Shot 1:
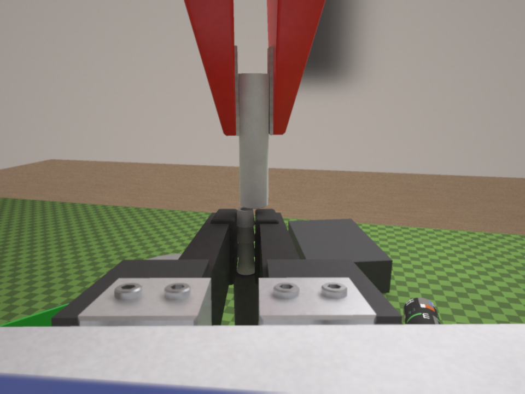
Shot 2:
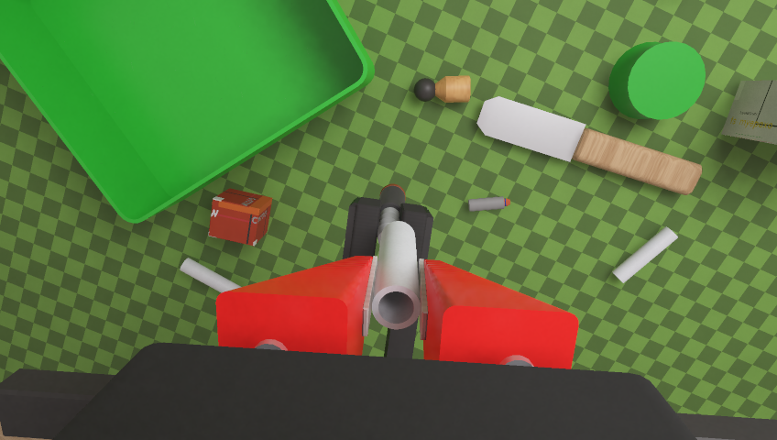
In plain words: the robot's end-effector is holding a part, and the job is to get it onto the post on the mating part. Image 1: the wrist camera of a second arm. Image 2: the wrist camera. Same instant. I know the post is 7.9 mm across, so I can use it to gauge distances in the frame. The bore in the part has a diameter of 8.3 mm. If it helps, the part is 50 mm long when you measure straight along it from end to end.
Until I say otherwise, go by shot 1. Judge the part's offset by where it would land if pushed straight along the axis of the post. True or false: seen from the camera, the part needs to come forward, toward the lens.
True
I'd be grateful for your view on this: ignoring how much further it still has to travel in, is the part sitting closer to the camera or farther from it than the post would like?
farther
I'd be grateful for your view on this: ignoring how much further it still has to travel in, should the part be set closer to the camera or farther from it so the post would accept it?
closer
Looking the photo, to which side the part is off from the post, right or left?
Right
